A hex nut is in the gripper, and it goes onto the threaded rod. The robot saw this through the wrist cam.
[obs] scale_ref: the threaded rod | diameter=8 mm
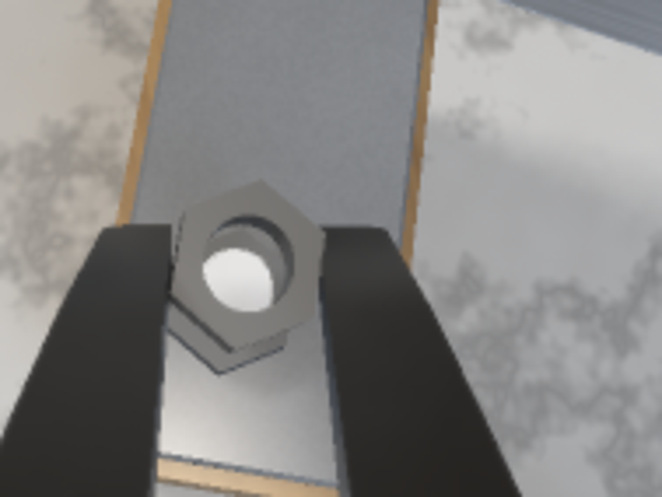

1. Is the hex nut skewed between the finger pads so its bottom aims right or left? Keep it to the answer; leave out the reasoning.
left
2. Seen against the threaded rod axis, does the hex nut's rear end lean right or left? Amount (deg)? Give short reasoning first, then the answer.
Bottom at (241, 270)
10 mm back along its center line: (252, 258)
If it were straight, that would be at (247, 254)
The difference has a component of 5.7 px right
At about 11.5 px/mm, that's 5.7 / 11.5 = 0.5 mm
Its rear end leans asin(0.5 / 10) = 3° that way, so its bottom points left
Answer: right, 3°
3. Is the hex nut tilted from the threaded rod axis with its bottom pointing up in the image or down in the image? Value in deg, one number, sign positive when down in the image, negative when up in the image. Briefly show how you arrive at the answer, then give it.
Bottom at (241, 270)
10 mm back along its center line: (252, 258)
If it were straight, that would be at (247, 254)
The difference has a component of 4.4 px down in the image
At about 11.92 px/mm, that's 4.4 / 11.92 = 0.4 mm
Its rear end leans asin(0.4 / 10) = 2° that way, so its bottom points up in the image
Answer: -2
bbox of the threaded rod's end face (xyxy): [197, 248, 273, 328]
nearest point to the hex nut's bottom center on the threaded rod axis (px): (242, 271)
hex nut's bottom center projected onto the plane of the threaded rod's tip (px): (234, 287)
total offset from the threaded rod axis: 0.1 mm
